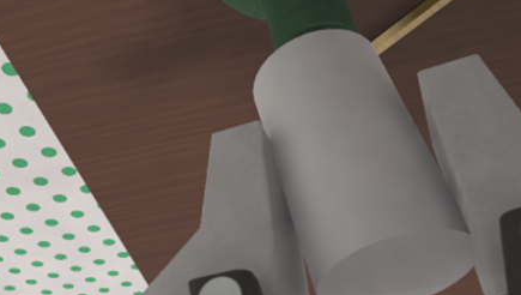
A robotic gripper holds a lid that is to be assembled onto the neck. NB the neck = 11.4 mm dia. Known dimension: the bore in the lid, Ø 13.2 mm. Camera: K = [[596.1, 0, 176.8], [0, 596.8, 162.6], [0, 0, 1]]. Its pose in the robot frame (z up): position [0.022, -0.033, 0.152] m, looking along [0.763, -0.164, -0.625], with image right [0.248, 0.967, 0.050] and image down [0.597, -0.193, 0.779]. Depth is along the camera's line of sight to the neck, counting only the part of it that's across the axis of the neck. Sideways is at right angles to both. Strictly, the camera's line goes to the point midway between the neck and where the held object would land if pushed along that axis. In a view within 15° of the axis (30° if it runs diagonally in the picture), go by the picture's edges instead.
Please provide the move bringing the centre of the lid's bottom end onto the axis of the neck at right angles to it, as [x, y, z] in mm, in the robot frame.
[-3.0, 1.1, 0.0]
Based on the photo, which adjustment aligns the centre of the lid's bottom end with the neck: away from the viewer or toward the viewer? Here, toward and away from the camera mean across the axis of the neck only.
toward
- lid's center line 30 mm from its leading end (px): [393, 267]
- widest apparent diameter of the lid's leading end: 129 px
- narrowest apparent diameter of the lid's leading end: 86 px
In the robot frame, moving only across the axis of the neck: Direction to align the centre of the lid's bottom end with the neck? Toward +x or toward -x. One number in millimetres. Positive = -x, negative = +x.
3.0
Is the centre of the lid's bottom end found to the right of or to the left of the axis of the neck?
left
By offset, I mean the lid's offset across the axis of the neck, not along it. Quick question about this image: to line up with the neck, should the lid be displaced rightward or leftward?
It should be displaced rightward.
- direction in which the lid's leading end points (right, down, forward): [-0.14, -0.76, 0.63]
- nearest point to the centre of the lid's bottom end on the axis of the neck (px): [320, 61]
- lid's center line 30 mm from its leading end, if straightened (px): [368, 271]
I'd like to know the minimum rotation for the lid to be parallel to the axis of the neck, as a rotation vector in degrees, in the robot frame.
[5, -1, 0]
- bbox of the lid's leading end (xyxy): [253, 27, 376, 122]
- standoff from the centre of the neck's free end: 0.9 mm
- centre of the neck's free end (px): [319, 56]
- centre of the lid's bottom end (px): [314, 78]
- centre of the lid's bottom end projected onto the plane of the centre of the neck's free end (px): [313, 74]
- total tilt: 5.2 degrees
